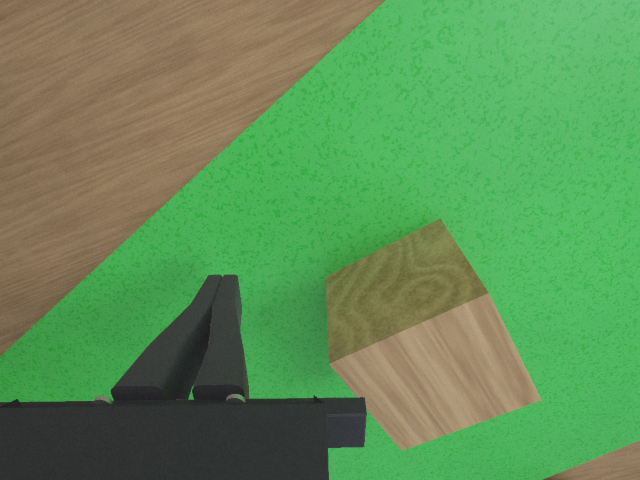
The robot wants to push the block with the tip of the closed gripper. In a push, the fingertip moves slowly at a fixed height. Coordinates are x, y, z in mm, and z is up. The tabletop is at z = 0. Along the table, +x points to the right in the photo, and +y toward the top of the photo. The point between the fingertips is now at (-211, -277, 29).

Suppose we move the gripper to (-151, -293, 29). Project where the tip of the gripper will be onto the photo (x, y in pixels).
(368, 323)

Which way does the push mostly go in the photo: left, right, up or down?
right

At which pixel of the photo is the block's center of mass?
(421, 331)

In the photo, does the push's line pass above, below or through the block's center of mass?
Through it

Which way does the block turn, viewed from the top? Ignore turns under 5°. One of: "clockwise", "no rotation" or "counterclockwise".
no rotation

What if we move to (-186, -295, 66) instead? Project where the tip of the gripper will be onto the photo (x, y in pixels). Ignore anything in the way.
(282, 397)
